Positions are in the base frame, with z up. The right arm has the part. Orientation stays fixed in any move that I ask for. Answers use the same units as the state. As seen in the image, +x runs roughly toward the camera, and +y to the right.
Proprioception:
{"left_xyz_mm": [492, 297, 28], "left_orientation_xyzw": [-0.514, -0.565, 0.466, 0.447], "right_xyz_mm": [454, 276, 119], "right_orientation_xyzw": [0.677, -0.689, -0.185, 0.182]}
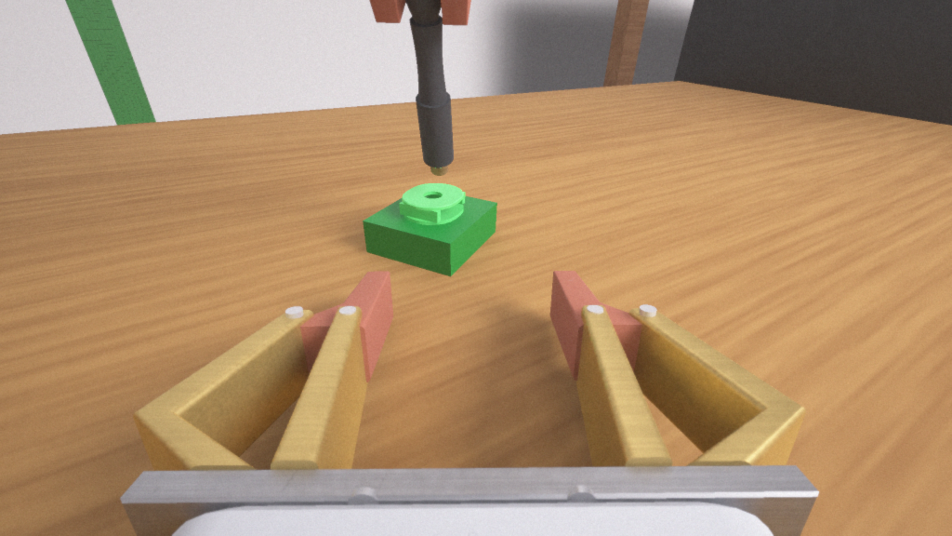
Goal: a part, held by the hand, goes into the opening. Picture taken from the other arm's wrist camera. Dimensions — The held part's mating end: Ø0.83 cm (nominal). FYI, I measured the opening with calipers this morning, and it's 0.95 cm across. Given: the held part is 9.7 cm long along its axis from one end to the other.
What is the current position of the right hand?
[454, 276, 119]
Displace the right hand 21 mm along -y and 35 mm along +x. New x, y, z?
[489, 255, 119]
